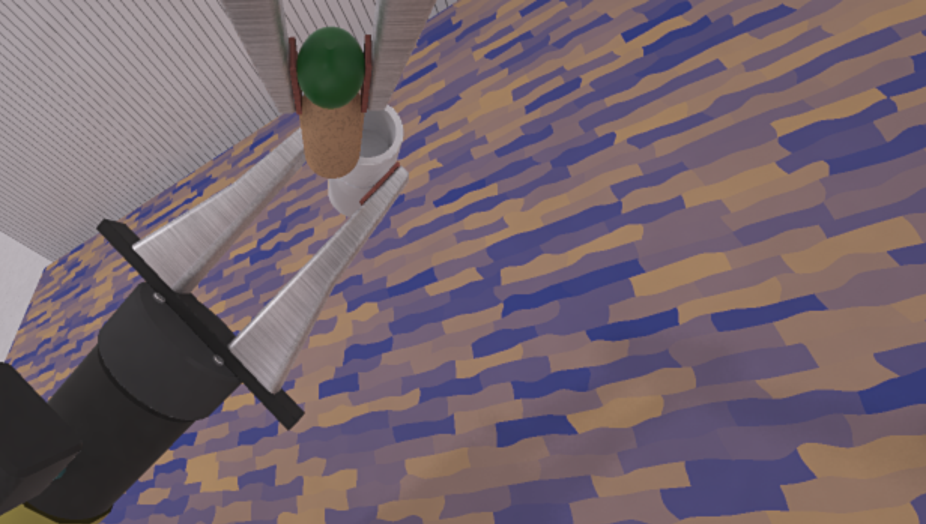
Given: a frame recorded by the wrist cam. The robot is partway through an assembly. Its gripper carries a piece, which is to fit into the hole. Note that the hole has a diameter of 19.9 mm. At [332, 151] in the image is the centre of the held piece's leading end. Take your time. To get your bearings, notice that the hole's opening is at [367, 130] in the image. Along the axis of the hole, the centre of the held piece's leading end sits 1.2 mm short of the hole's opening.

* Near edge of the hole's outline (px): [364, 157]
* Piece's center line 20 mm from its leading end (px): [331, 117]
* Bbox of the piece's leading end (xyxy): [306, 126, 358, 177]
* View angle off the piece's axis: 27°
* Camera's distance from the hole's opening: 16.9 cm
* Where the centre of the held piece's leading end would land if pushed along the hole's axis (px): [332, 154]
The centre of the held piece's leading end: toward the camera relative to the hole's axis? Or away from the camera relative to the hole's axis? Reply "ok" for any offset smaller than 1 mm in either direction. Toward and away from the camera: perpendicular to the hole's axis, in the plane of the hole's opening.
Toward
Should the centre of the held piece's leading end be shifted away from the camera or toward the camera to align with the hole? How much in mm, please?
10 mm away
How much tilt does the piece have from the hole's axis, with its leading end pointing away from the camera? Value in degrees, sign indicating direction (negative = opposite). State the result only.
7
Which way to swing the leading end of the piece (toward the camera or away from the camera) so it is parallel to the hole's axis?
Toward
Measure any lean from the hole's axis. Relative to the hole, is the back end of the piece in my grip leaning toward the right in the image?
No
